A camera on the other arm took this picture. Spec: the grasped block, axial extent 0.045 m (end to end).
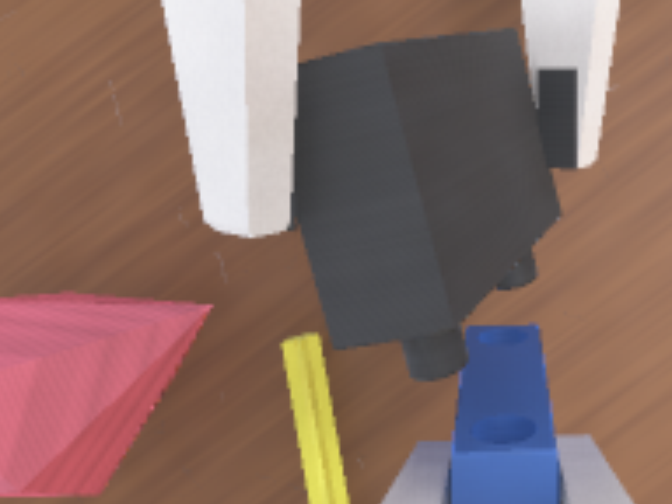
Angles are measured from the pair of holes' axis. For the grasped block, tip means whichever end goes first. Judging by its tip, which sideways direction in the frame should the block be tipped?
Left

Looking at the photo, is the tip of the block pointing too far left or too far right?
It's pointing too far right.

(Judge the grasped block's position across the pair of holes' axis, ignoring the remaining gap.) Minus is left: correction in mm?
3.0 mm
